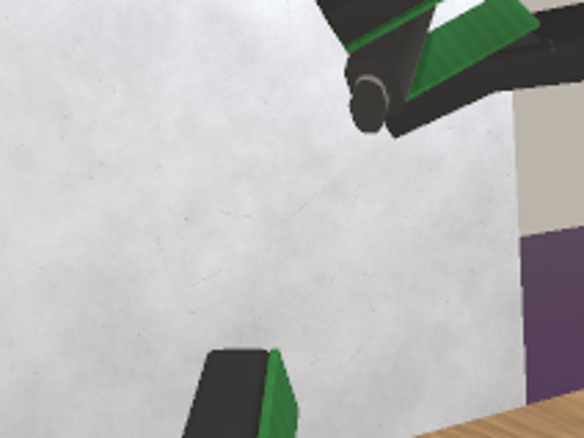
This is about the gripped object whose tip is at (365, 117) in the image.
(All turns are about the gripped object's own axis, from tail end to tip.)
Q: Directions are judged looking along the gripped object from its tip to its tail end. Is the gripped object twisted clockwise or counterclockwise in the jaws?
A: Clockwise
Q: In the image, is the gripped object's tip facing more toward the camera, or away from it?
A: Toward
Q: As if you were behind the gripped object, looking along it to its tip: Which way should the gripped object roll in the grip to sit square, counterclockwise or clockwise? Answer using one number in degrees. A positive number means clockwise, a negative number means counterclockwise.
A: 8
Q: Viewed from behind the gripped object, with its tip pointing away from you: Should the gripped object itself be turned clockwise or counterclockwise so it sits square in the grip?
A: Clockwise
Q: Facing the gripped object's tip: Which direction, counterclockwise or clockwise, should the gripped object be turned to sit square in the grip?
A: Counterclockwise
